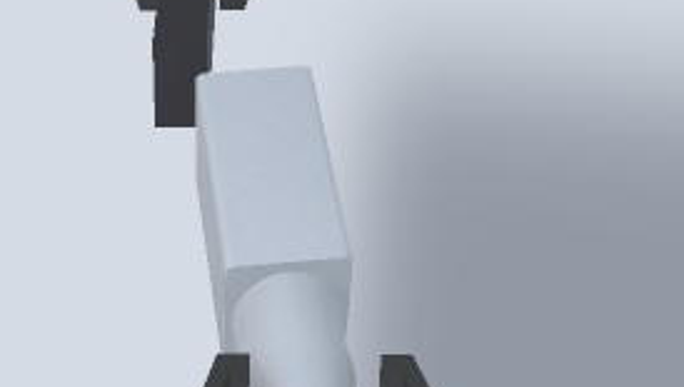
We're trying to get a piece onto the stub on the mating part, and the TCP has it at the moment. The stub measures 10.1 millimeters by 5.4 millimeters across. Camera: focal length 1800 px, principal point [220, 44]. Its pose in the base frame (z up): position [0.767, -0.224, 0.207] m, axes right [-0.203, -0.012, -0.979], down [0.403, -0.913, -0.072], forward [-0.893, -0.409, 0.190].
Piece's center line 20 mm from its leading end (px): [279, 281]
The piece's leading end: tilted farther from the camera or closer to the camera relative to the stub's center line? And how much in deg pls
13 degrees closer
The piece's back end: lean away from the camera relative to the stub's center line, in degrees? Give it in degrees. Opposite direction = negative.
+13
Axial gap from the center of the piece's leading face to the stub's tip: 3.2 mm
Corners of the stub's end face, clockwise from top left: [152, 41], [206, 42], [207, 127], [154, 127]
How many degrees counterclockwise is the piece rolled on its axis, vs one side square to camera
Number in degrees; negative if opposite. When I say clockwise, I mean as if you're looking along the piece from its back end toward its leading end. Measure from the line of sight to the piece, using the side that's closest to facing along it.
-8
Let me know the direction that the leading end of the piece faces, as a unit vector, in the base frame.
[-0.89, 0.34, 0.30]
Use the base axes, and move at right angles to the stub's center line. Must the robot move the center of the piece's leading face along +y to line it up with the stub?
Yes
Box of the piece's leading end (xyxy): [195, 63, 311, 182]
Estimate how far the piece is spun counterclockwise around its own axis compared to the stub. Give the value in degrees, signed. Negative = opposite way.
0
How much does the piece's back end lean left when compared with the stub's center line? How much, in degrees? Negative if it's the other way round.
-9
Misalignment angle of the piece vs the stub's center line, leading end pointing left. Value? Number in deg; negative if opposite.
+9
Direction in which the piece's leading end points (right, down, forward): [-0.12, -0.69, 0.72]
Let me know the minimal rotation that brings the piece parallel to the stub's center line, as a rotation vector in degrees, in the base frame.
[1, -8, 13]
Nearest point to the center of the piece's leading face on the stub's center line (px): [178, 102]
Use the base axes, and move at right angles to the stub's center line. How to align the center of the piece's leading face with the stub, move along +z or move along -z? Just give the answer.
+z
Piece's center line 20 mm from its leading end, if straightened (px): [248, 245]
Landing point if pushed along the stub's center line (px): [252, 107]
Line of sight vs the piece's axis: 47 degrees
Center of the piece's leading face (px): [251, 124]
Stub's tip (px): [180, 85]
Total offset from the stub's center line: 7.7 mm
